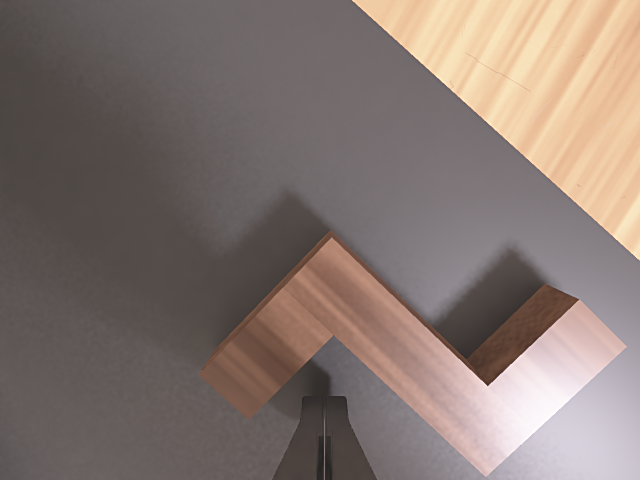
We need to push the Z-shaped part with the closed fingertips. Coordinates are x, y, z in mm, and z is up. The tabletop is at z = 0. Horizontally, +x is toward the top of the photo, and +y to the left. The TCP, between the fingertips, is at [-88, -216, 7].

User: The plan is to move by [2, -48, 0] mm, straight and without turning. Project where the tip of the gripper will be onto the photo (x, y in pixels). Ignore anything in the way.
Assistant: [470, 412]

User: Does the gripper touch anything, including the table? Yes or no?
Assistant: Yes
